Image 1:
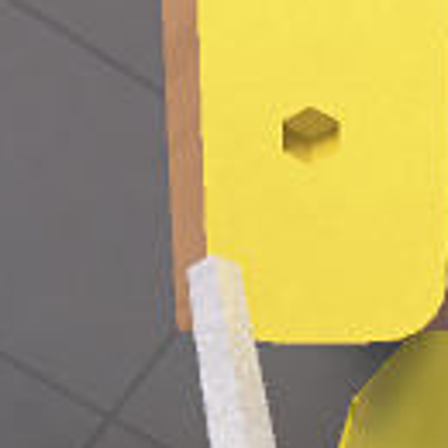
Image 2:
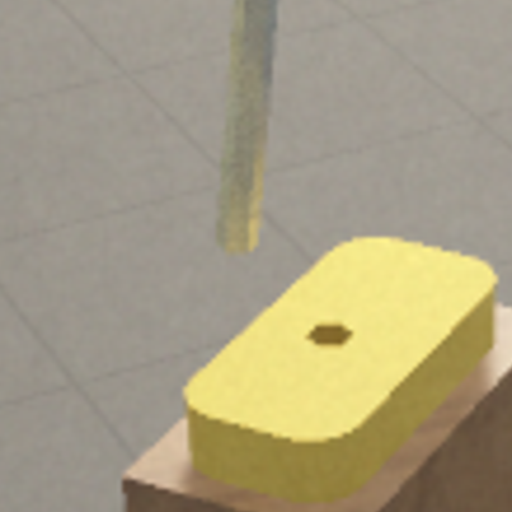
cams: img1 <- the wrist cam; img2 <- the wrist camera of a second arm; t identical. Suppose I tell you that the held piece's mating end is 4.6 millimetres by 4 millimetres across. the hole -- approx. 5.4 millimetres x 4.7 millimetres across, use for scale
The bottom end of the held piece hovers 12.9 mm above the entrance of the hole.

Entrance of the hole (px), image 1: (310, 135)
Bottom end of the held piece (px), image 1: (214, 277)
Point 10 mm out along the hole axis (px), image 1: (310, 188)
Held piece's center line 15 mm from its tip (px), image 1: (231, 382)
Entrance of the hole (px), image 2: (329, 335)
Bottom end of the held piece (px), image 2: (236, 245)
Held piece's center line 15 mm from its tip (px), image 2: (246, 128)
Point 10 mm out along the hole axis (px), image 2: (326, 257)
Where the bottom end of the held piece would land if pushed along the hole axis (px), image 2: (242, 346)
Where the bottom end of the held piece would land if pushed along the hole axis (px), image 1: (222, 203)
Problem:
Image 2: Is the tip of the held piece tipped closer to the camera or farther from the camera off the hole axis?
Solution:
Farther
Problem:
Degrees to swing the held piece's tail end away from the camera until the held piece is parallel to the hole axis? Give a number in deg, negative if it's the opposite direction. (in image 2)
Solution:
+4
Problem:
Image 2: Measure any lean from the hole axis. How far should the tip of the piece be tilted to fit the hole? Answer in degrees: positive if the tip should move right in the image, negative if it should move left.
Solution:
+6°
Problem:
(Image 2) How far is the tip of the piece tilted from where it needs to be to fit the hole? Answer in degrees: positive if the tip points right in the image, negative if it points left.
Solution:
-6°
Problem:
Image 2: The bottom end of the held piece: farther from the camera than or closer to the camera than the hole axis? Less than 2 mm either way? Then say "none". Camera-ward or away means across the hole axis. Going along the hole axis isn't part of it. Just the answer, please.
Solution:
none
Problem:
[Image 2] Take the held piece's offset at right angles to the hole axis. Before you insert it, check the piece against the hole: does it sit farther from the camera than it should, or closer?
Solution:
Closer
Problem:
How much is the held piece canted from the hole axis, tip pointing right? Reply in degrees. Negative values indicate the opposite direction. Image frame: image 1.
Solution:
-8
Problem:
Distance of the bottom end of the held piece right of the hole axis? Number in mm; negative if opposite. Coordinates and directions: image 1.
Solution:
-7.0
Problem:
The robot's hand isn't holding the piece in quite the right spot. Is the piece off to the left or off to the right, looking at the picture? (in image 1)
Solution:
It's off to the left.
